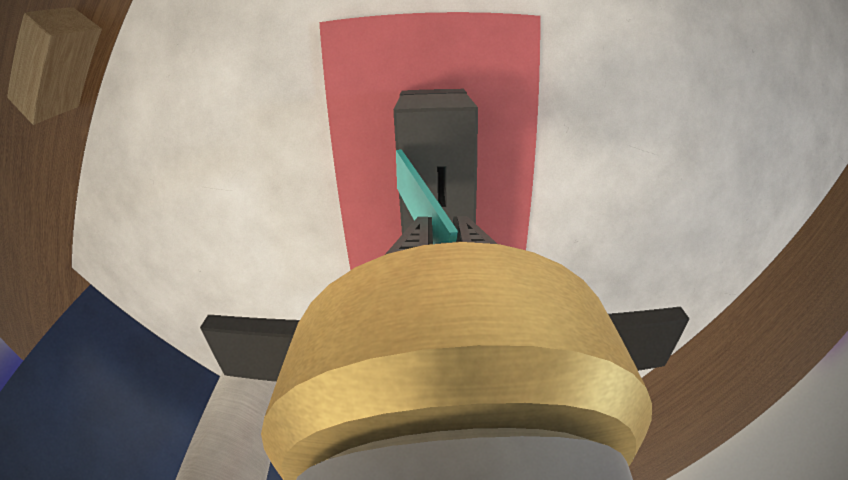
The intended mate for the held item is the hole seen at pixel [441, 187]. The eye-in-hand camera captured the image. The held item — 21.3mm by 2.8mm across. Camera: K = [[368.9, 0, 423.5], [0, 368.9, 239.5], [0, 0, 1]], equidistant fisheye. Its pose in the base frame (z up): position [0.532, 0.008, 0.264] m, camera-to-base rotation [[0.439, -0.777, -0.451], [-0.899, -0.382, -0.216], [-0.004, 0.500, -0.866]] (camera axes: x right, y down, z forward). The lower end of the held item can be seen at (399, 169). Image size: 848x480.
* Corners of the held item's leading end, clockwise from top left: (395, 150), (401, 149), (402, 187), (397, 188)
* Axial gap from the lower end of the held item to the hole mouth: 4.1 mm
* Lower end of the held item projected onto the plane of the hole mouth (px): (399, 166)

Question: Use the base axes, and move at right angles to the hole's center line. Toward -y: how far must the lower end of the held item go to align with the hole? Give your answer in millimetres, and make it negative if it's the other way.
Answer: 24.4

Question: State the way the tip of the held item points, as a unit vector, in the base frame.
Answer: [-0.04, 0.32, -0.95]

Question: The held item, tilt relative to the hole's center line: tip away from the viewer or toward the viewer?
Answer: Toward

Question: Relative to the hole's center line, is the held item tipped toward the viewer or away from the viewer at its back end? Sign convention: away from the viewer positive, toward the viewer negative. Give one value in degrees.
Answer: 6

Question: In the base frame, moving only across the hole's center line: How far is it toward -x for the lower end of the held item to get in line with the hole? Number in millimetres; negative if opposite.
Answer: 0.8

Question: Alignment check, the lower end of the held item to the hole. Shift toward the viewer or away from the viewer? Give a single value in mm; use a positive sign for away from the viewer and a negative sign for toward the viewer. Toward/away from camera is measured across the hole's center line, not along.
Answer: 10.6

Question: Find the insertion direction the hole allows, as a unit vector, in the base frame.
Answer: [0.00, 0.00, -1.00]

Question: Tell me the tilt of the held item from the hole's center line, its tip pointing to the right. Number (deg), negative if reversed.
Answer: -18

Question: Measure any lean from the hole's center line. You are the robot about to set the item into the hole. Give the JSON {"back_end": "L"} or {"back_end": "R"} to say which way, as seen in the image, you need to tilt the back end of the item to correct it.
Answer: {"back_end": "L"}
